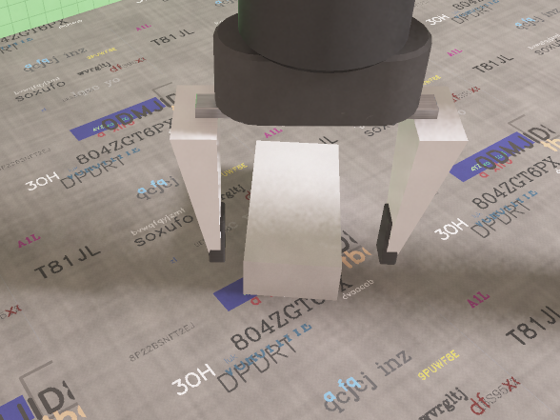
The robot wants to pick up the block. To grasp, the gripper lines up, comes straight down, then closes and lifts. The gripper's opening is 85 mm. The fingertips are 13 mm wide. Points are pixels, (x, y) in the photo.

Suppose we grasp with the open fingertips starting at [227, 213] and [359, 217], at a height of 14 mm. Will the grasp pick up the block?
Yes.
